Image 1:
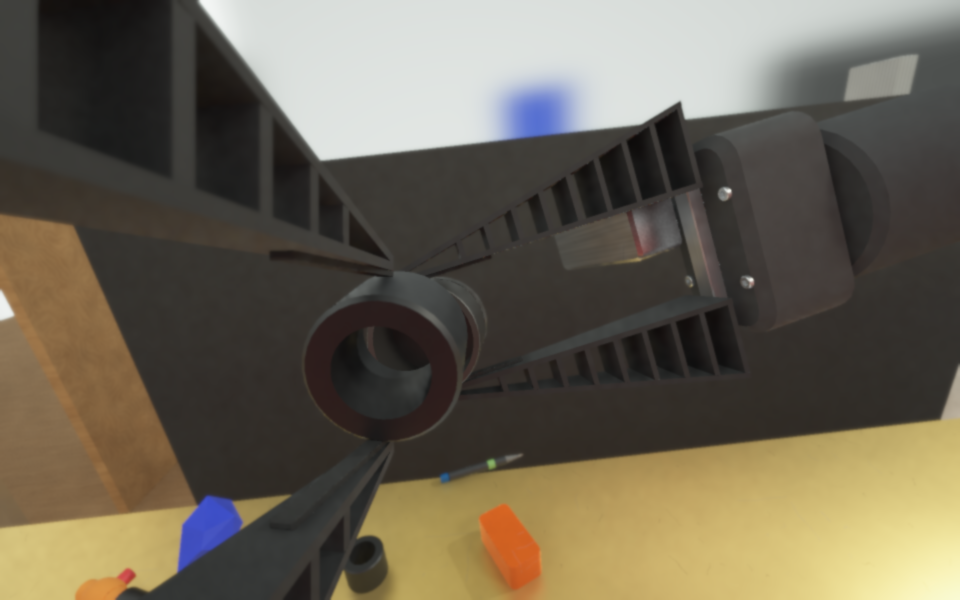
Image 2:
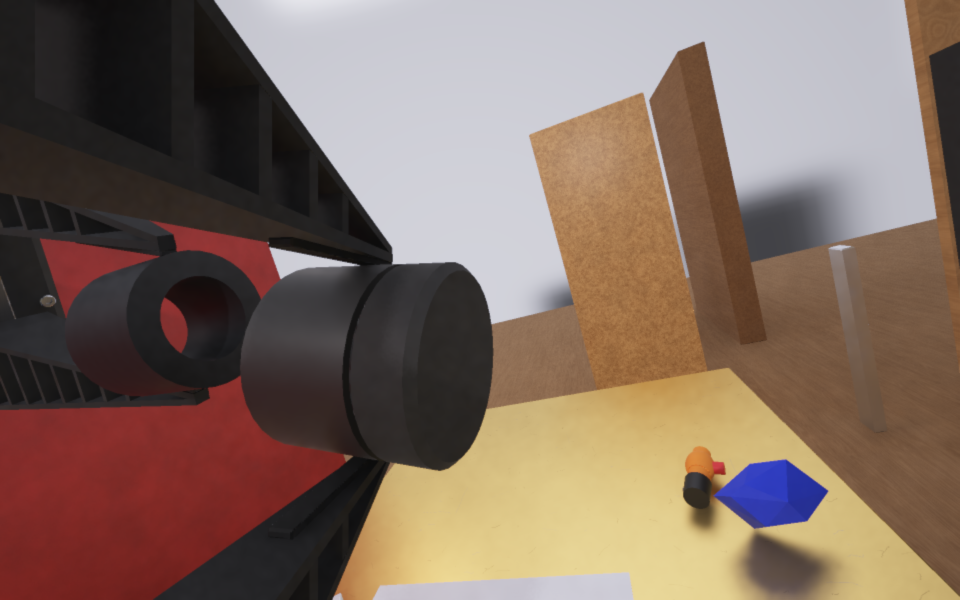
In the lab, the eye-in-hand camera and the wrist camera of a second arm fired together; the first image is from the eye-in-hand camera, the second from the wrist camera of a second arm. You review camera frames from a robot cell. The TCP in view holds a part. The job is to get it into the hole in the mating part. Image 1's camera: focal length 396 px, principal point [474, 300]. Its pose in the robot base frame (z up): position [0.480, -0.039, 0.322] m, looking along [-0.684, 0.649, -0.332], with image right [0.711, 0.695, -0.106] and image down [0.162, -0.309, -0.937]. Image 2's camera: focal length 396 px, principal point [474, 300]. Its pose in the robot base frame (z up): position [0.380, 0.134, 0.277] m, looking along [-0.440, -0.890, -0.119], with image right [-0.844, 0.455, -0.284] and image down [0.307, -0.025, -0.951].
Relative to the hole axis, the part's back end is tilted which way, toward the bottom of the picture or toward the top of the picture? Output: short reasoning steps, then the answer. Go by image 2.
Leading end at [207, 318]
20 mm back along its center line: [155, 329]
If it were straight, that would be at [156, 316]
The difference has a component of 12.6 px toward the bottom of the picture
At about 3.73 px/mm, that's 12.6 / 3.73 = 3.4 mm
Its back end leans asin(3.4 / 20) = 10° that way, so its leading end points toward the top of the picture
Answer: down
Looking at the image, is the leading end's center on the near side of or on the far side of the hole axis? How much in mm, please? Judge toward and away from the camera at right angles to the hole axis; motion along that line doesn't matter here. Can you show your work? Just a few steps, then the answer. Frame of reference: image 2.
Image 2: leading end at [207, 318], hole at [318, 354]
Image 1: leading end at [403, 334], hole at [422, 341]
Let g be the gap along the axis, d the offset away from image 2's camera, and s the offset downward in image 2
s ≈ -7.5 mm
In image 2 it looks 27.0 mm out along the axis: 0.74 g - 0.68 d - 0.03 s = 27.0
In image 1 it looks 2.3 mm out along the axis: 0.32 g + 0.89 d + 0.33 s = 2.3
Solving: g = 30.9 mm, d = -5.7 mm
Answer: 5.7 mm to the near side
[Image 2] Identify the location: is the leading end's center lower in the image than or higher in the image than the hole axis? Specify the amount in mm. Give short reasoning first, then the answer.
Leading end at [207, 318], hole at [318, 354]
Gap along the axis ≈ 31.1 mm
Pushed straight in, it lands at [302, 320]
Its miss has a component of 33.1 px toward the top of the picture
Scale that way ≈ 4.39 px/mm
Offset = 33.1 / 4.39 = 7.5 mm
Answer: 7.5 mm higher
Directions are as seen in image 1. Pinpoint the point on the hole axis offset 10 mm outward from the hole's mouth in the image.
[415, 348]
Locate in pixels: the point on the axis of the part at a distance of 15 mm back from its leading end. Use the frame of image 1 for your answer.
[390, 357]
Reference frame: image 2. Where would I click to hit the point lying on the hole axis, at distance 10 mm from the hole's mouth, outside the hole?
[286, 352]
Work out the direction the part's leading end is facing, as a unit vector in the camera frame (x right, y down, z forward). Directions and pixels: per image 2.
[0.93, -0.17, -0.34]
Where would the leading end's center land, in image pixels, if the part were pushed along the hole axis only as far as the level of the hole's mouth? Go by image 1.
[428, 315]
